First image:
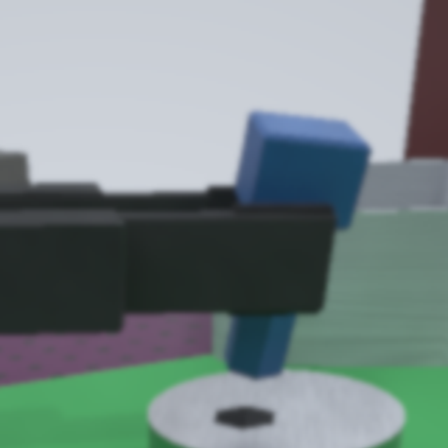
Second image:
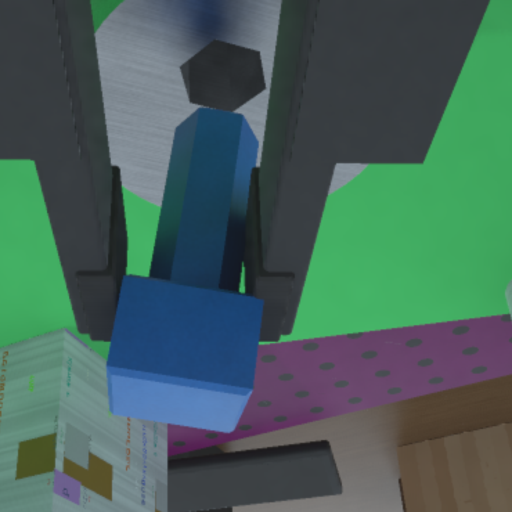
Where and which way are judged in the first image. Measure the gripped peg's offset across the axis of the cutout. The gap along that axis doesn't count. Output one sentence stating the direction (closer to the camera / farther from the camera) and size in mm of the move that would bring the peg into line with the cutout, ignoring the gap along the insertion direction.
Move it 1.4 mm farther from the camera.
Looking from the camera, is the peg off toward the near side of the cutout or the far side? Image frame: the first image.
Near side
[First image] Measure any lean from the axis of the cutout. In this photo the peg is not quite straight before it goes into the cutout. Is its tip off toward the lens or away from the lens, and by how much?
Away from the lens, 7°
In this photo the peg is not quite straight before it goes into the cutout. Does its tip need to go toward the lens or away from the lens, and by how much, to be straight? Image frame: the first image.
Toward the lens, 7°
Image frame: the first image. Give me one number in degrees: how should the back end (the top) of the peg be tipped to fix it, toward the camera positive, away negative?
-7°
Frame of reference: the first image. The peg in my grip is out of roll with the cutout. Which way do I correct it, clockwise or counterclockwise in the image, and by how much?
Clockwise, by 12°.
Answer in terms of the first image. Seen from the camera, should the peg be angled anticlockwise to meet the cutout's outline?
No
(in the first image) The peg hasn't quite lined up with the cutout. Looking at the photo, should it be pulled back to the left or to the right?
It should be pulled back to the left.
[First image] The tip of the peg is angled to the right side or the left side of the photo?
It is angled to the left side.
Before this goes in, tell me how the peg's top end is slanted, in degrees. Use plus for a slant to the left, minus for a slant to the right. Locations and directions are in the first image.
-10°
